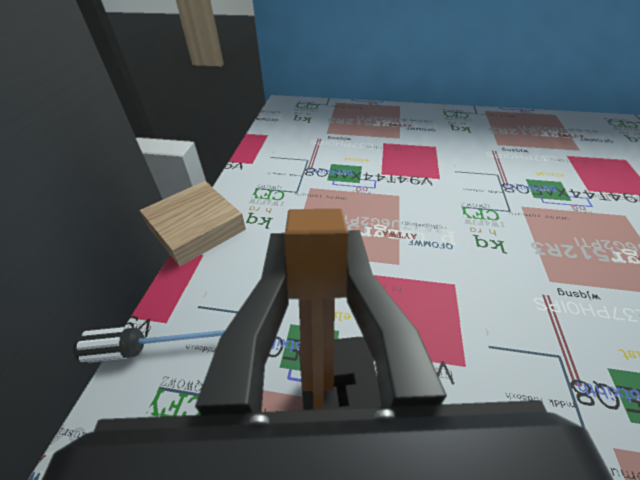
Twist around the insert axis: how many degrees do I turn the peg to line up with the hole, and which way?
4°, counterclockwise
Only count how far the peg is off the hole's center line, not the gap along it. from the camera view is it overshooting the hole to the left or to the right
to the left
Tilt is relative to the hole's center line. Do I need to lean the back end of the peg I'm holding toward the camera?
Yes.
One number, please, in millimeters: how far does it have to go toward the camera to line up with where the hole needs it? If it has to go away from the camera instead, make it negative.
-5.6 mm
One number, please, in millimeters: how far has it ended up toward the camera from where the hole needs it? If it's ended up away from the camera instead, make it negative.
+5.6 mm
